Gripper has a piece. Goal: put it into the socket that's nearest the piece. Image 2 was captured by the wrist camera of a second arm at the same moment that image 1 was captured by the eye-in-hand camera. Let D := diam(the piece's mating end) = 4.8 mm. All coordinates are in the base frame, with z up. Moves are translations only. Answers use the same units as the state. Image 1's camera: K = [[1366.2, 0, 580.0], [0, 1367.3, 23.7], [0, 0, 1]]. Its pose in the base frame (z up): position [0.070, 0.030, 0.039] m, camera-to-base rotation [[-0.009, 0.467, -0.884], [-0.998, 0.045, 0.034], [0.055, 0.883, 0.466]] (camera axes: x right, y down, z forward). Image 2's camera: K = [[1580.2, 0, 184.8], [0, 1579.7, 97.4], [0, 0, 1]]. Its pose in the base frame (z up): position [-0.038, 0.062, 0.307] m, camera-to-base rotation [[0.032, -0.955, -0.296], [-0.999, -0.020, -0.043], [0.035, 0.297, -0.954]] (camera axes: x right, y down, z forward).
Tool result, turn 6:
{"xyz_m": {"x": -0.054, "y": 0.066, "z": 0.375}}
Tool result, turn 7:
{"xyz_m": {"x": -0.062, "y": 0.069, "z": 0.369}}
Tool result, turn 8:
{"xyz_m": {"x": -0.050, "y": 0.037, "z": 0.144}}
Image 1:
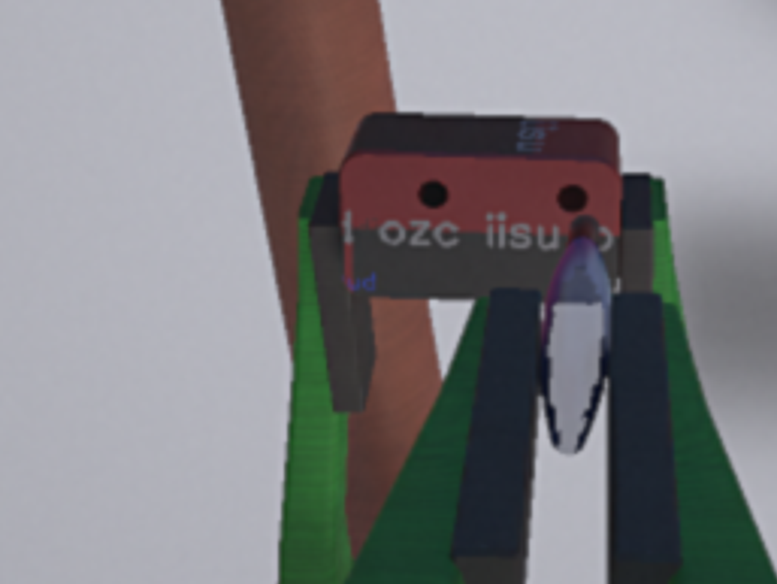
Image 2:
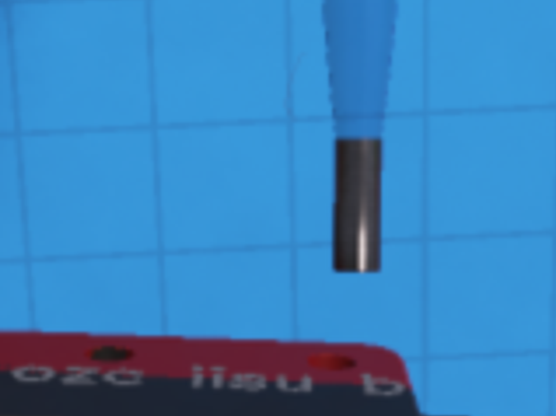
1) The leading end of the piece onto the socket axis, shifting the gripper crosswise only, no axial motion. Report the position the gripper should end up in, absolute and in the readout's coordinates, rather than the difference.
{"x": -0.050, "y": 0.039, "z": 0.144}
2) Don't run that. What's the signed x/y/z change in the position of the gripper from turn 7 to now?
{"x": 0.012, "y": -0.032, "z": -0.225}
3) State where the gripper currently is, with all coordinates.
{"x": -0.050, "y": 0.037, "z": 0.144}
